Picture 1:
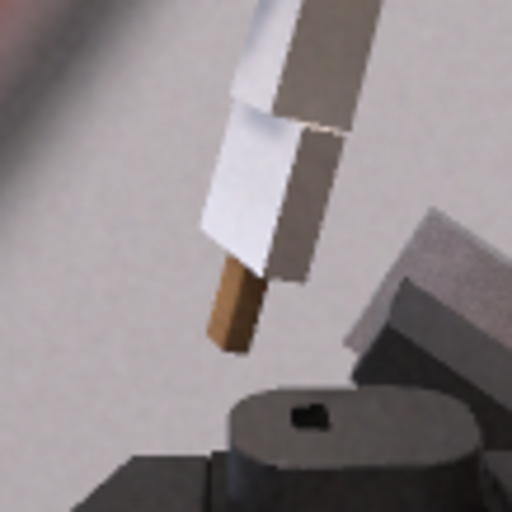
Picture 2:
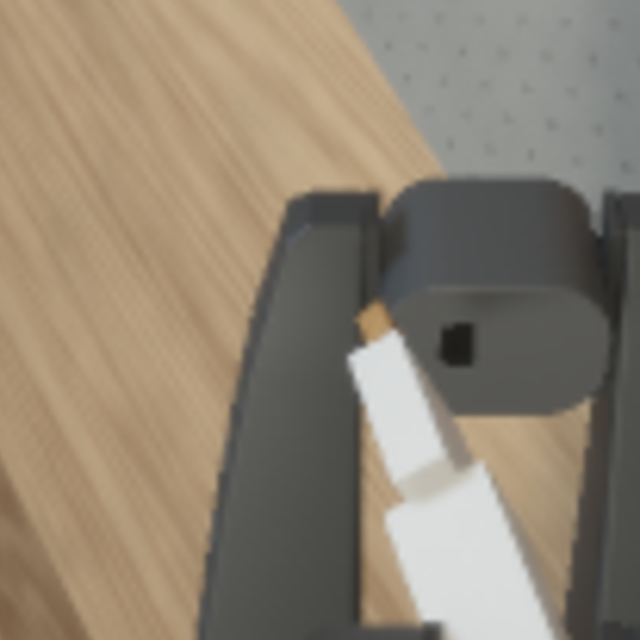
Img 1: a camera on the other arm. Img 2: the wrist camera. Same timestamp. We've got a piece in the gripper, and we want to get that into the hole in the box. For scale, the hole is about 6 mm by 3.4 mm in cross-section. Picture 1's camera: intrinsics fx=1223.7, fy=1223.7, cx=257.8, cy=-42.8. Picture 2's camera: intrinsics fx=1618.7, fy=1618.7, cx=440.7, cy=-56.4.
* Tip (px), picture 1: (225, 343)
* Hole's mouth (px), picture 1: (310, 417)
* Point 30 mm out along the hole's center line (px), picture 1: (308, 81)
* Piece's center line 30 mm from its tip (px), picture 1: (309, 37)
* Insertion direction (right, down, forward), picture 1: [0.00, 1.00, 0.02]
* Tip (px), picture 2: (378, 324)
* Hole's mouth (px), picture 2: (457, 345)
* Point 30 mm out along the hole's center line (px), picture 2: (469, 621)
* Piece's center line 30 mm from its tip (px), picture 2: (483, 594)
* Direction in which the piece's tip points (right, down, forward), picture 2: [-0.29, -0.49, 0.82]
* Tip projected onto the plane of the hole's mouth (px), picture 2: (379, 290)
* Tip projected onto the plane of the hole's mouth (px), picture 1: (225, 389)

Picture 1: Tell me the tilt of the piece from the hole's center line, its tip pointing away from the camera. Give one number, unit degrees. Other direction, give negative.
-1.7

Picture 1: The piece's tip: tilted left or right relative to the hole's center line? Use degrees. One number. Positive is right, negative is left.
-15.7

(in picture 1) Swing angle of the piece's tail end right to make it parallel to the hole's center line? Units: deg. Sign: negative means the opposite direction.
-15.7

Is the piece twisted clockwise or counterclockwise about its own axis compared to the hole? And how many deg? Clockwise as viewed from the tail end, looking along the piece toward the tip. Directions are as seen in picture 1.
Can't tell exactly from this view: somewhere between 19.0° counterclockwise and 55.0° counterclockwise. I'd look again from closer, or from another side.

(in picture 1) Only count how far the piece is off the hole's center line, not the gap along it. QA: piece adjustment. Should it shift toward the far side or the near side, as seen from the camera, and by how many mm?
Near side, 6.8 mm

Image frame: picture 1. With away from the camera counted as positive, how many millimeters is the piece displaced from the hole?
6.8 mm

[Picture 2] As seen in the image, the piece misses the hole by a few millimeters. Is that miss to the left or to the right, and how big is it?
To the left, 7.3 mm
